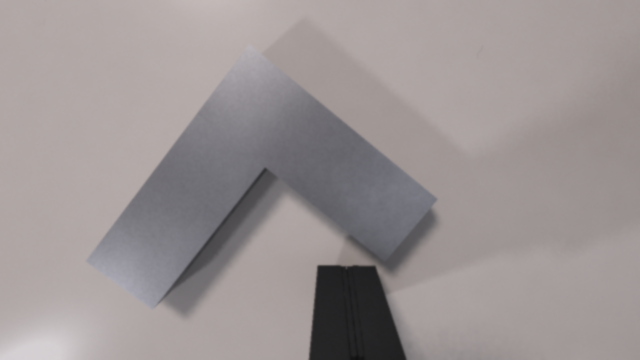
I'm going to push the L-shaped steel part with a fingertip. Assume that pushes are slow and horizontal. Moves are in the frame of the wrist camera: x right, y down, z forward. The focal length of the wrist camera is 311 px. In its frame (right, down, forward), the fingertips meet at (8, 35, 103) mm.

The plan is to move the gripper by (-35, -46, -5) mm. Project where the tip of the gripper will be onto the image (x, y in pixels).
(234, 146)

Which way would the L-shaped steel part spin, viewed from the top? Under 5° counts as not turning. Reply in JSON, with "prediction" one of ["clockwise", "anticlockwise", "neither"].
{"prediction": "neither"}
